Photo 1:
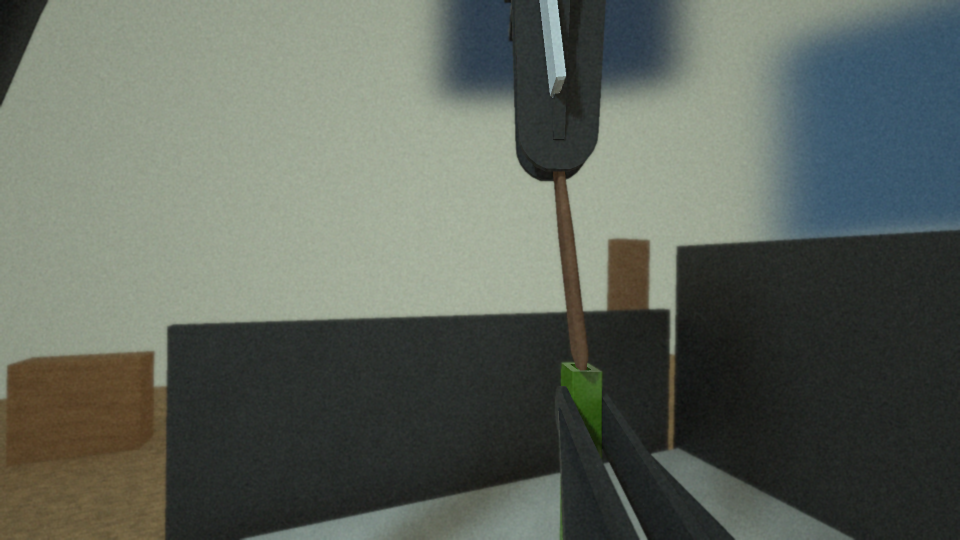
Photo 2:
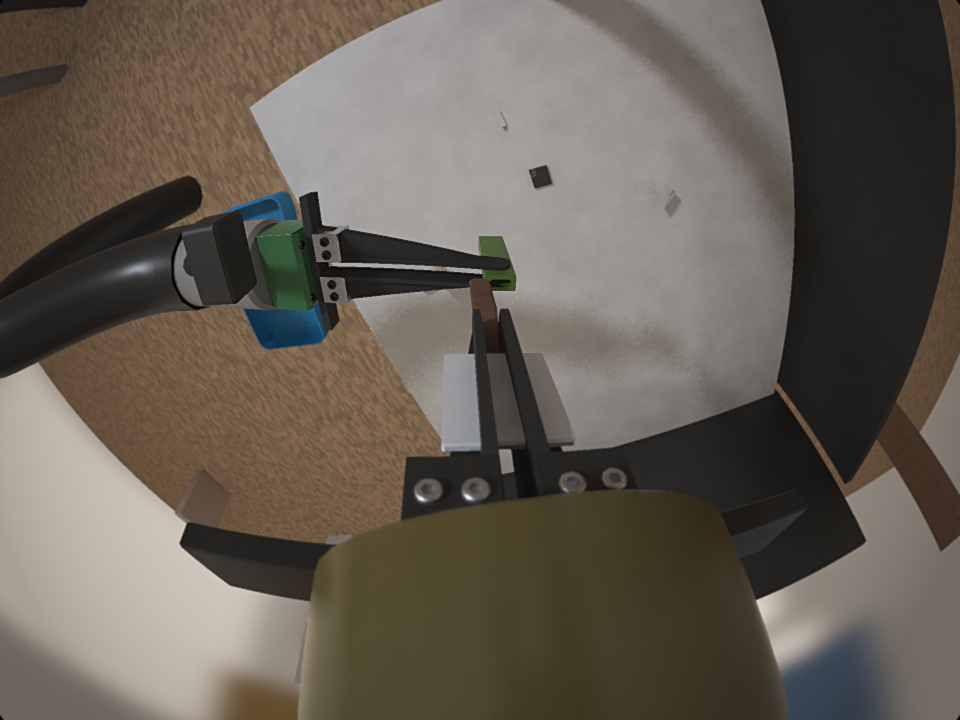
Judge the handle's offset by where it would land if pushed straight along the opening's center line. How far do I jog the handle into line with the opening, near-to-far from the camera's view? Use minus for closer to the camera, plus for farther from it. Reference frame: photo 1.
+11 mm
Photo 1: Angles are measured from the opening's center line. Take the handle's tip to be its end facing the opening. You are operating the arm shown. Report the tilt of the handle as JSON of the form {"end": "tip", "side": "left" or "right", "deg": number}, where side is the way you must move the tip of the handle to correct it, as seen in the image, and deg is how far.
{"end": "tip", "side": "left", "deg": 7}
